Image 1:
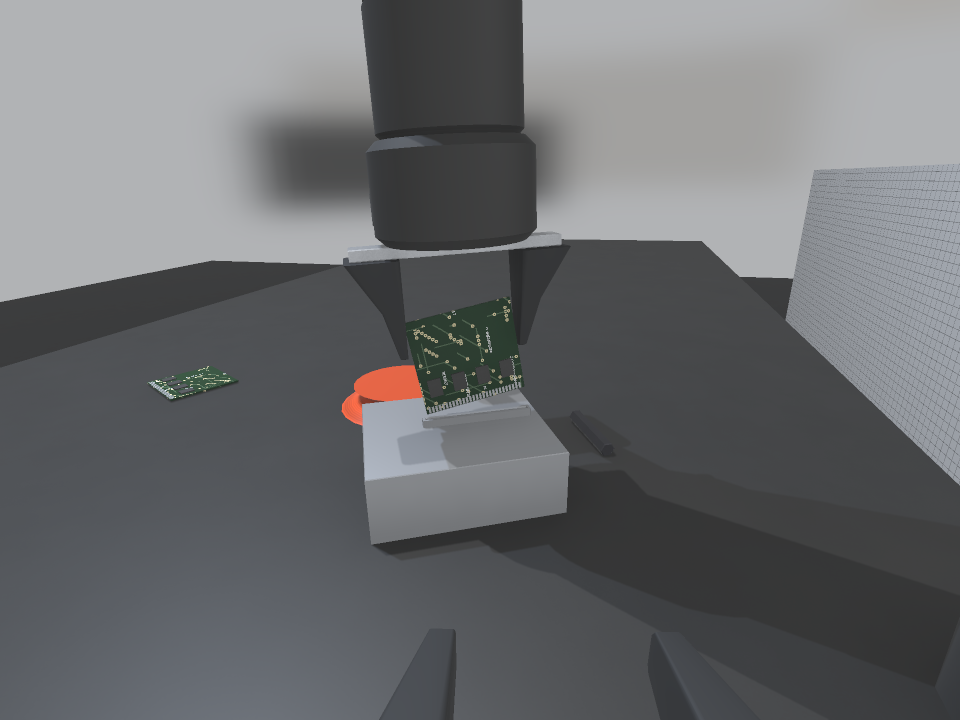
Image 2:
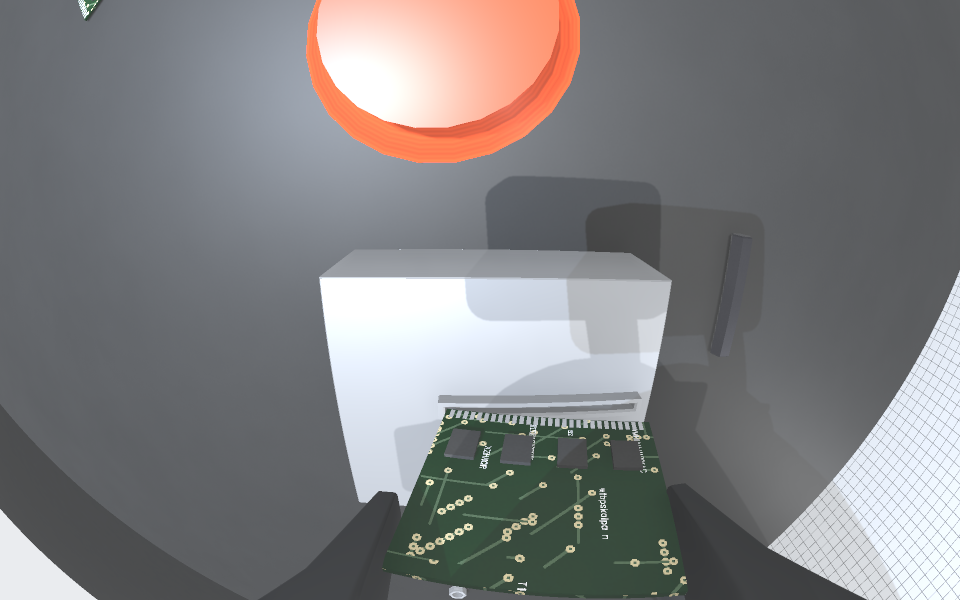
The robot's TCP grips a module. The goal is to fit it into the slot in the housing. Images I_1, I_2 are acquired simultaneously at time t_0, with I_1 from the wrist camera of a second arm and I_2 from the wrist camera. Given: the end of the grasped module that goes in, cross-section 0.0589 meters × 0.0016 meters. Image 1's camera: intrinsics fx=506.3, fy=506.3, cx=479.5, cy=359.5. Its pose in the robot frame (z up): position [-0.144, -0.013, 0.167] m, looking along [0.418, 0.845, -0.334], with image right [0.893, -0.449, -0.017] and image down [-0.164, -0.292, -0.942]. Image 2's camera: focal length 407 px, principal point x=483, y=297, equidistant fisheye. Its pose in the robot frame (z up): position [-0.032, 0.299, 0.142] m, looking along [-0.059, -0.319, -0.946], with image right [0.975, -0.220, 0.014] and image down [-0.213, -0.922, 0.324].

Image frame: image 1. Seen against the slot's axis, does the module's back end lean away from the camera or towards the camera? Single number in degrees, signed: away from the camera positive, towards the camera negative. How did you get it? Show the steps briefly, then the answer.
If it were straight, the module would be seen about 66° from end-on
It's seen about 62° from end-on
Its back end leans 66 - 62 = 4° towards the camera, so its leading end points away from the camera
Answer: -4

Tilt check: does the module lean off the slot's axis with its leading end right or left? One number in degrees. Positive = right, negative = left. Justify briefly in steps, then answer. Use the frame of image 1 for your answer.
Leading end at x=476, y=400
50 mm back along its center line: x=459, y=319
If it were straight, that would be at x=474, y=315
The difference has a component of 15.4 px left
At about 1.85 px/mm, that's 15.4 / 1.85 = 8.3 mm
Its back end leans asin(8.3 / 50) = 10° that way, so its leading end points right
Answer: 10

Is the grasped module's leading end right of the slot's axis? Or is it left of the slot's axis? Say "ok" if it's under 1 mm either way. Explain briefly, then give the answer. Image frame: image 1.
Leading end at x=476, y=400, slot at x=477, y=412
Gap along the axis ≈ 7.1 mm
Pushed straight in, it lands at x=476, y=411
Its miss has a component of 0.4 px left
Scale that way ≈ 1.72 px/mm
Offset = 0.4 / 1.72 = 0.2 mm
Answer: ok

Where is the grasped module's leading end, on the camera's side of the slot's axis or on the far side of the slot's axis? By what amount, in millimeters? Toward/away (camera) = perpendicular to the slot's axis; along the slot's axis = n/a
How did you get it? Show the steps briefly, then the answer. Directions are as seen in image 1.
Image 1: leading end at x=476, y=400, slot at x=477, y=412
Image 2: leading end at x=548, y=419, slot at x=543, y=411
Let g be the gap along the axis, d the offset away from image 1's camera, and s the offset to the right in image 1
s ≈ -0.2 mm
In image 1 it looks 7.3 mm out along the axis: 0.9 g + 0.43 d = 7.3
In image 2 it looks 2.6 mm out along the axis: 0.59 g - 0.71 d + 0.38 s = 2.6
Solving: g = 7.1 mm, d = 2.1 mm
Answer: far side, 2.1 mm
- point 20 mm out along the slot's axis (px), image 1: x=476, y=380
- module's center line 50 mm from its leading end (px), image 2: x=536, y=570
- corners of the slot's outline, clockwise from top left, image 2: x=446, y=408, x=633, y=404, x=632, y=409, x=446, y=414
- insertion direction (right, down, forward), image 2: [-0.01, -0.32, 0.95]
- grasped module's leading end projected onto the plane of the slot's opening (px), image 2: x=544, y=405

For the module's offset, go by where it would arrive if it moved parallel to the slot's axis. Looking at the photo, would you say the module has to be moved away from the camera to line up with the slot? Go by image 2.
Yes

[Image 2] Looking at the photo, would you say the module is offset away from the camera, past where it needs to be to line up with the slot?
No
